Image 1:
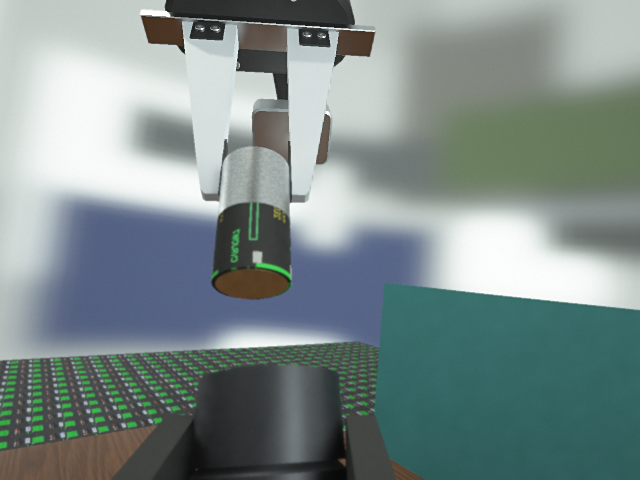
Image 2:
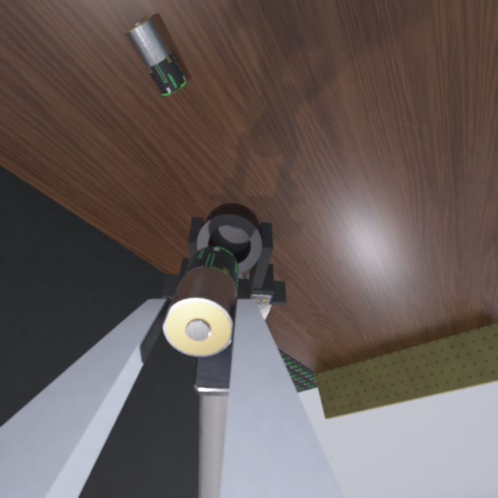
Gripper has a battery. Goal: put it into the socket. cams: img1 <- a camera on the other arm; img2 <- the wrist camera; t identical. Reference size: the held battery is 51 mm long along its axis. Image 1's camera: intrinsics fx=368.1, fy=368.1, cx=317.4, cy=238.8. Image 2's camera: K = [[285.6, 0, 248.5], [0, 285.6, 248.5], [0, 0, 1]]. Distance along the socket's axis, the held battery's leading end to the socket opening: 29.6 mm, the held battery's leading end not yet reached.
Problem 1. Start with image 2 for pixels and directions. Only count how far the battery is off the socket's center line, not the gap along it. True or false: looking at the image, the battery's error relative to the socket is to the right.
False
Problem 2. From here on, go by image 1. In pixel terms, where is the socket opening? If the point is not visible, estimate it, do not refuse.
(270, 380)
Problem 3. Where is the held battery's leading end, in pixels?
(252, 285)
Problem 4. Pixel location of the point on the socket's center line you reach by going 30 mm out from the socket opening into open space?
(271, 285)
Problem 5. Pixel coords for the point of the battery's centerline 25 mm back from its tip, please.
(254, 221)
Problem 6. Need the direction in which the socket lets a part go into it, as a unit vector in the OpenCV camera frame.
[0.06, 0.86, -0.51]
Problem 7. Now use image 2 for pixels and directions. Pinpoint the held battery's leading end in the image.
(214, 268)
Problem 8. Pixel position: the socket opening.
(229, 245)
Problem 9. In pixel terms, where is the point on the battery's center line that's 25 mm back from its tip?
(207, 293)
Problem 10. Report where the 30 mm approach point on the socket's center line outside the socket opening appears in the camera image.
(225, 266)
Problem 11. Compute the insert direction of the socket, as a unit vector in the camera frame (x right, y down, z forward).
[0.00, -0.37, 0.93]
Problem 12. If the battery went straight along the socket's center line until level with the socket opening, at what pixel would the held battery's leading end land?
(219, 248)
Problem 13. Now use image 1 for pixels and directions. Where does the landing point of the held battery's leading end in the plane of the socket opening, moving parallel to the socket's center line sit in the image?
(248, 380)
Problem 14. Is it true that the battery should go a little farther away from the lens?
Yes
